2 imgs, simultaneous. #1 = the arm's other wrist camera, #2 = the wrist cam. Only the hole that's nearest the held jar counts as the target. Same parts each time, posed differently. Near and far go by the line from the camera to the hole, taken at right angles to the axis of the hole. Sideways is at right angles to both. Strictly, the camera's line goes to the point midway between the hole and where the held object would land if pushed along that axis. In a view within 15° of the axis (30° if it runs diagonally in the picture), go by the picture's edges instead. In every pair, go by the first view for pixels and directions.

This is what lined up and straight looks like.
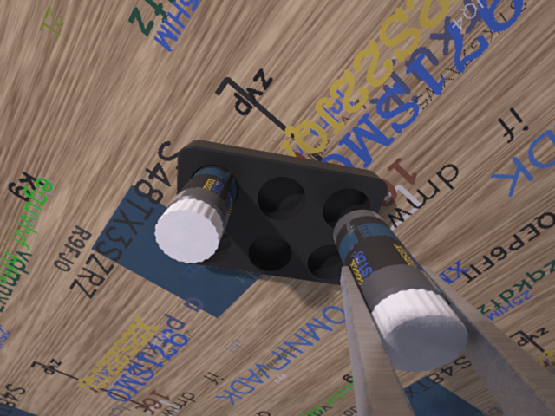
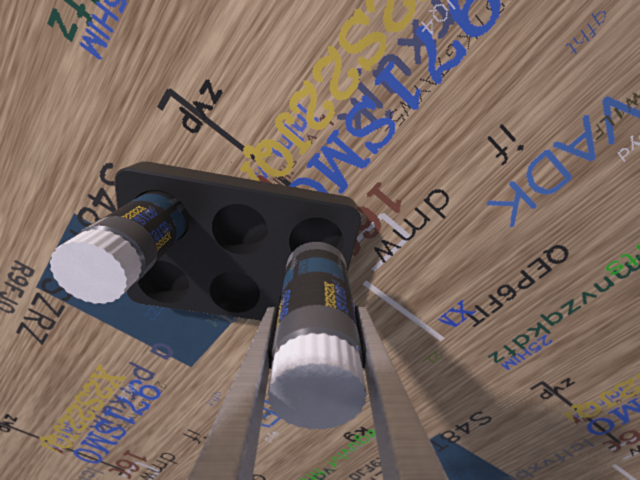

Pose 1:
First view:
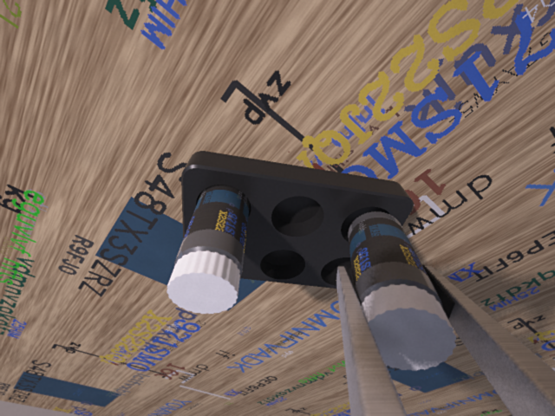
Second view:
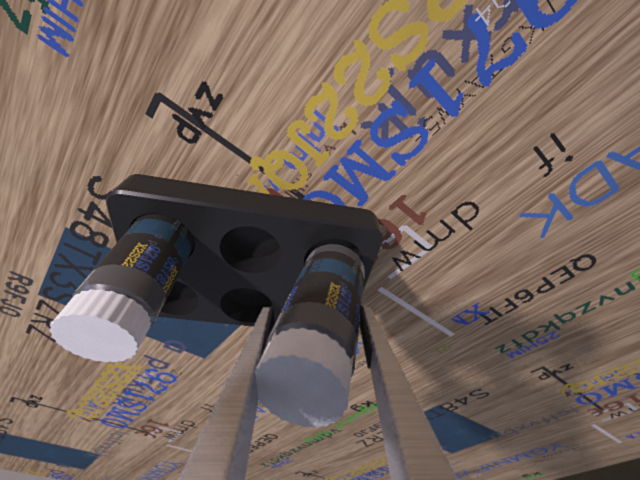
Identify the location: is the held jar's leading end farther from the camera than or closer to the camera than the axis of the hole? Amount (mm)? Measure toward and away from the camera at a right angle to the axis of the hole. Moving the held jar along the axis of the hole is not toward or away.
closer, 4.8 mm
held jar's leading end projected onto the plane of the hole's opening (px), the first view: (368, 220)
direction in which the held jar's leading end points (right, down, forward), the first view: [0.20, -0.38, 0.90]

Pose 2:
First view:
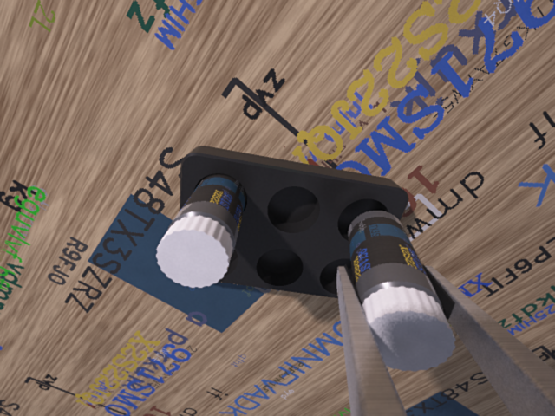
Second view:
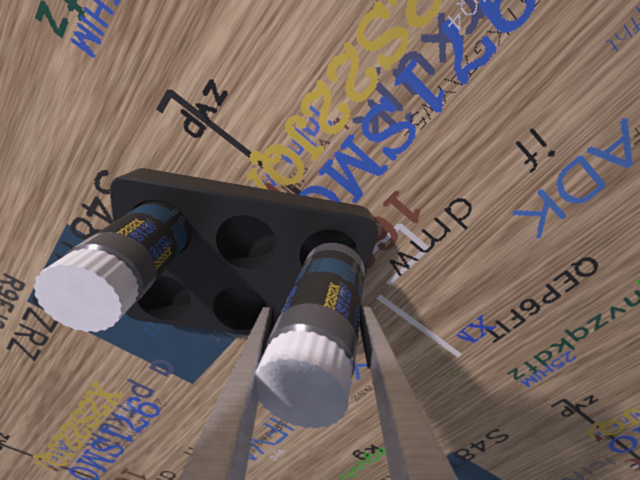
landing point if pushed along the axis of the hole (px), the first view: (367, 221)
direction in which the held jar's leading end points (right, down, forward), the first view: [0.20, -0.40, 0.89]

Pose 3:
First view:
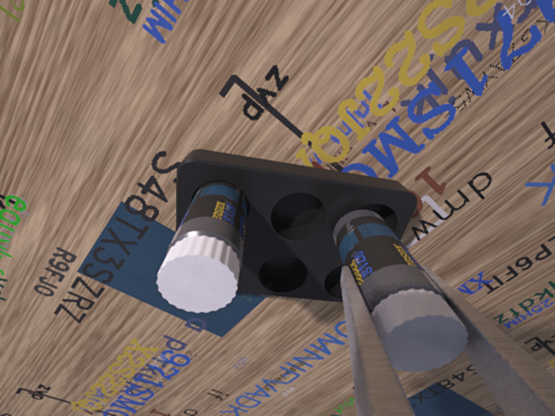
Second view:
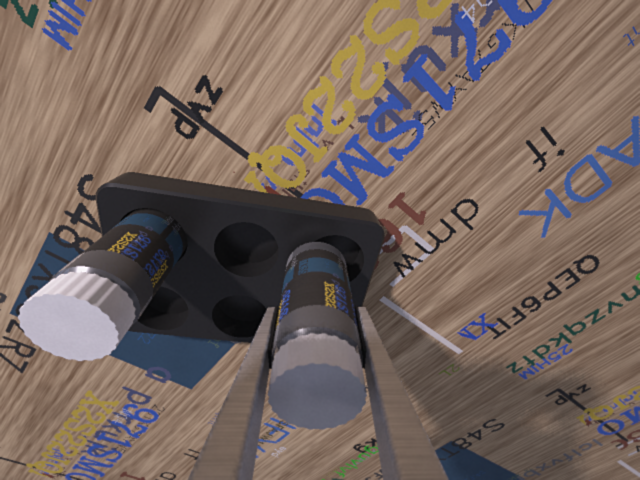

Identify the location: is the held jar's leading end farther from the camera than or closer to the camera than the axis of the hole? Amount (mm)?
closer, 6.1 mm
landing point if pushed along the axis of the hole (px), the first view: (355, 227)
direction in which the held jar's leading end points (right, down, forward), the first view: [0.00, -0.42, 0.91]
